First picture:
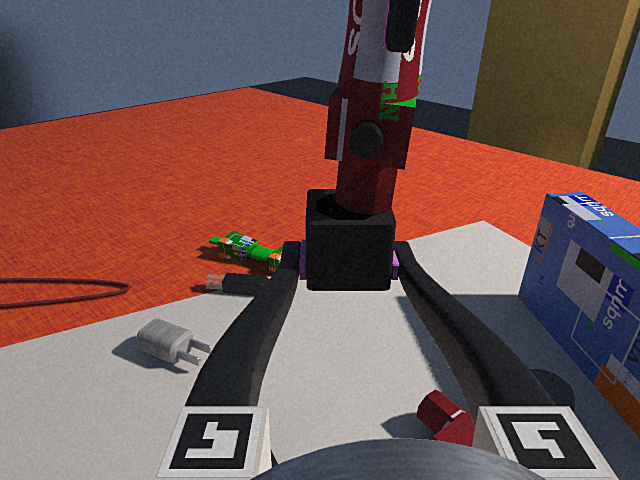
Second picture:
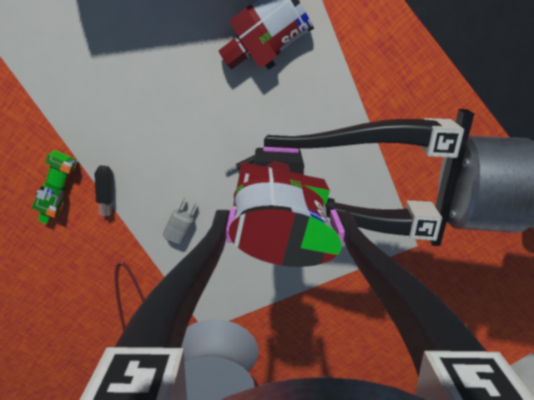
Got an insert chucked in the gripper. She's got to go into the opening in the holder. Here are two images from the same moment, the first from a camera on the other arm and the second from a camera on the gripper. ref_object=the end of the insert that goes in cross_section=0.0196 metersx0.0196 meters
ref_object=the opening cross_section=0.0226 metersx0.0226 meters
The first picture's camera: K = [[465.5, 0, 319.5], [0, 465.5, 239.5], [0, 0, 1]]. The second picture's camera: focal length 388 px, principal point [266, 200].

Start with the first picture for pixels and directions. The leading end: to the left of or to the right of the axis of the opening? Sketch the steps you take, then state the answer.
Leading end at [363, 201], opening at [348, 205]
Gap along the axis ≈ 0.8 mm
Pushed straight in, it lands at [363, 204]
Its miss has a component of 14.9 px to the right
Scale that way ≈ 2.85 px/mm
Offset = 14.9 / 2.85 = 5.2 mm
Answer: Right
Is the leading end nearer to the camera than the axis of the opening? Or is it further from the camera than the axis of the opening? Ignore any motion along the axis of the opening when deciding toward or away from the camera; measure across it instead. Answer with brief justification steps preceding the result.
The first picture: leading end at [363, 201], opening at [348, 205]
The second picture: leading end at [276, 177], opening at [278, 185]
Let g be the gap along the axis, d the offset away from the first picture's camera, and s the offset to the right in the first picture
s ≈ 5.2 mm
In the first picture it looks 1.5 mm out along the axis: 0.91 g + 0.42 d - 0.01 s = 1.5
In the second picture it looks -0.8 mm across the axis (right is positive): -0.98 d + 0.19 s = -0.8
Solving: g = 0.9 mm, d = 1.8 mm
Answer: Further
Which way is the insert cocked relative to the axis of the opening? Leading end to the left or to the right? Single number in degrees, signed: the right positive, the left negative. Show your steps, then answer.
Leading end at [363, 201]
30 mm back along its center line: [375, 117]
If it were straight, that would be at [368, 116]
The difference has a component of 6.9 px to the right
At about 3.13 px/mm, that's 6.9 / 3.13 = 2.2 mm
Its rear end leans asin(2.2 / 30) = 4° that way, so its leading end points to the left
Answer: -4
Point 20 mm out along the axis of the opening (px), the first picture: [350, 150]
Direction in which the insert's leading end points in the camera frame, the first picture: [-0.07, 0.86, 0.50]
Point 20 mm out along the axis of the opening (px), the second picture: [279, 199]
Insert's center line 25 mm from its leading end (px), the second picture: [278, 192]
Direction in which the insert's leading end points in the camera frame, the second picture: [-0.02, -0.38, 0.93]
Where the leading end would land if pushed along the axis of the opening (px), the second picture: [276, 176]
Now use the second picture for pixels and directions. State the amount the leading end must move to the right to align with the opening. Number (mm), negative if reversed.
0.8
